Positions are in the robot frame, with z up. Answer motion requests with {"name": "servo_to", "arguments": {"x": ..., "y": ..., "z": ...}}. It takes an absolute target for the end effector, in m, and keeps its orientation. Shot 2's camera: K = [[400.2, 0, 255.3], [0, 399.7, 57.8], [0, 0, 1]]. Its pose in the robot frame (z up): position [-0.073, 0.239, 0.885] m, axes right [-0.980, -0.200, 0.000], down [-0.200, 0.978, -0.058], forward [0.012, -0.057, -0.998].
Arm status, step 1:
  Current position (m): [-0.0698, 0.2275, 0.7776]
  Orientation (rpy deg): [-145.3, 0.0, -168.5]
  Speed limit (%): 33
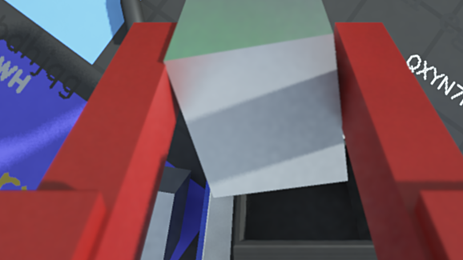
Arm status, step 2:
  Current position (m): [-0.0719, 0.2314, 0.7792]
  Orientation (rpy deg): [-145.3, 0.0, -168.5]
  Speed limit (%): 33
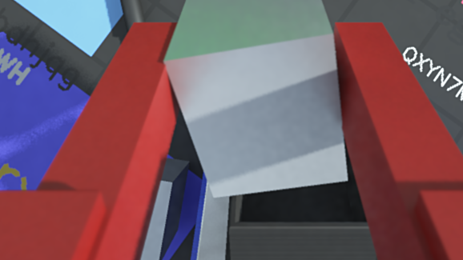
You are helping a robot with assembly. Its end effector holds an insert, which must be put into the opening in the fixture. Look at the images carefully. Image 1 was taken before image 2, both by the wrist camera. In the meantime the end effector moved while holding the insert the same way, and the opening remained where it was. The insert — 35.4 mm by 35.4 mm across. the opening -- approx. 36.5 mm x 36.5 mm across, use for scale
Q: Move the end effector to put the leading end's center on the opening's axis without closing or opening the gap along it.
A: {"name": "servo_to", "arguments": {"x": -0.0792, "y": 0.2300, "z": 0.7793}}

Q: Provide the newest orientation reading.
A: [-145.3, 0.0, -168.5]

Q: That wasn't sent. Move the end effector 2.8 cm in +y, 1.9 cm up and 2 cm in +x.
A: {"name": "servo_to", "arguments": {"x": -0.0519, "y": 0.2594, "z": 0.7982}}
